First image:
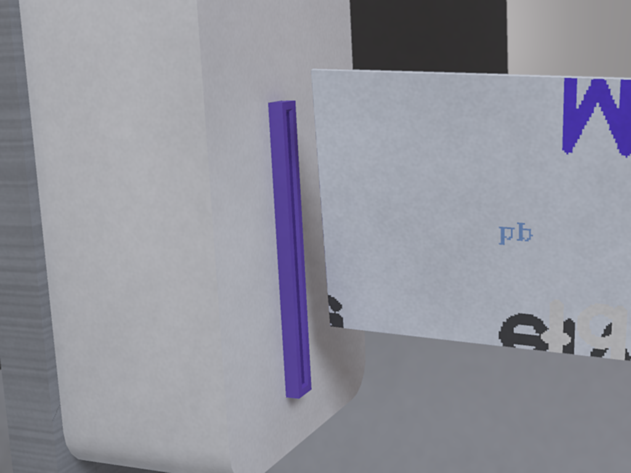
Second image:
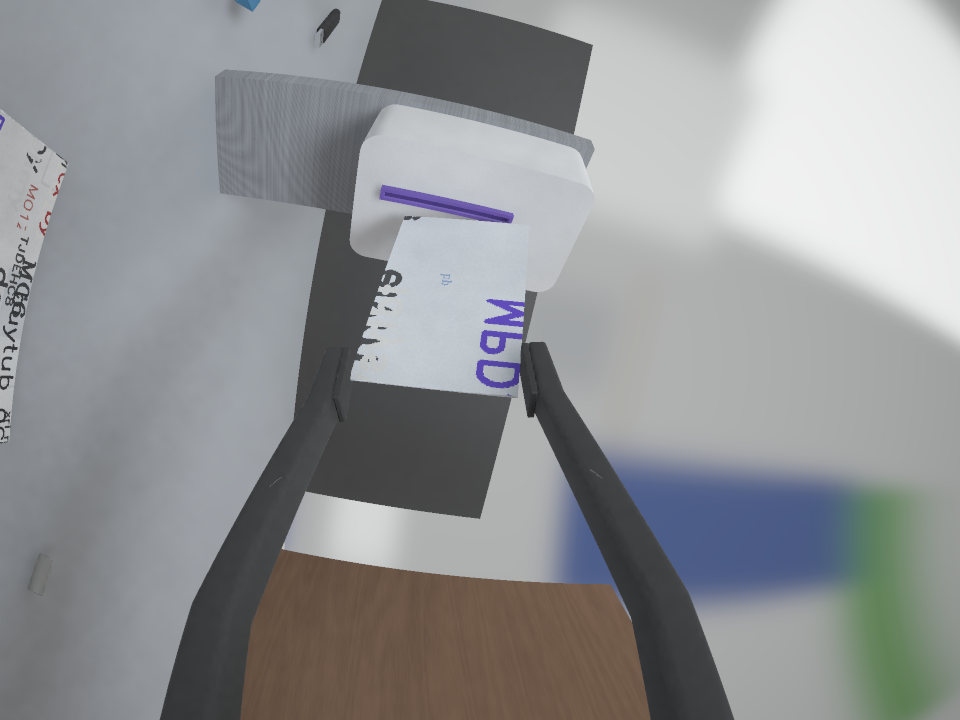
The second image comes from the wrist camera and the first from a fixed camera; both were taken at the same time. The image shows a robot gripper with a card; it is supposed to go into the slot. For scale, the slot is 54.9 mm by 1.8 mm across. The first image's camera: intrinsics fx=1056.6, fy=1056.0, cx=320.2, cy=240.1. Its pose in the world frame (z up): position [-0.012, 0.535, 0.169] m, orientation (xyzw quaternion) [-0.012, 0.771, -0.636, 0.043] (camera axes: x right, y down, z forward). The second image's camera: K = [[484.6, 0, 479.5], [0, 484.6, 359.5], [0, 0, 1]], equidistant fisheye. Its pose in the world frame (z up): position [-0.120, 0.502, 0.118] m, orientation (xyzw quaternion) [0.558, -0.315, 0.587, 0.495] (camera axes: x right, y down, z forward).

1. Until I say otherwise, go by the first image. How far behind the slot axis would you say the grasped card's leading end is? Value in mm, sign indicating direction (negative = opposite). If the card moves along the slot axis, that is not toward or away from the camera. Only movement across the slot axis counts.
-0.8

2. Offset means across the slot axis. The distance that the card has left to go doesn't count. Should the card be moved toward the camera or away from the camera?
away from the camera

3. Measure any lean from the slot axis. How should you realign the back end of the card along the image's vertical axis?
Tilt it up

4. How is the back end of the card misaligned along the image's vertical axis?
Tilted down

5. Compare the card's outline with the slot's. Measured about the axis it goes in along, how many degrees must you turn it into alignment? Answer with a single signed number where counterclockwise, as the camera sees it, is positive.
-13 degrees

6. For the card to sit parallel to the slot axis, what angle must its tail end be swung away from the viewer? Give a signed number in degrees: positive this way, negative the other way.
-5
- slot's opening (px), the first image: (297,251)
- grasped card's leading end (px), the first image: (321,204)
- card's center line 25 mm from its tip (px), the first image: (447,213)
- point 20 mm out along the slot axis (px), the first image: (392,255)
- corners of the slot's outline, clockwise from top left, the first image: (287,115), (291,114), (306,380), (302,383)
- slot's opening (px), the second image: (446,207)
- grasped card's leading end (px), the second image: (466,220)
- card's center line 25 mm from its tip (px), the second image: (458,258)
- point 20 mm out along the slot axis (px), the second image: (442,233)
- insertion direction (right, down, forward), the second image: [0.03, -0.77, 0.64]
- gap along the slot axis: 5.3 mm
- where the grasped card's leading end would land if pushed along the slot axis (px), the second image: (467,213)
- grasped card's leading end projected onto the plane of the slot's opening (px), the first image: (297,203)
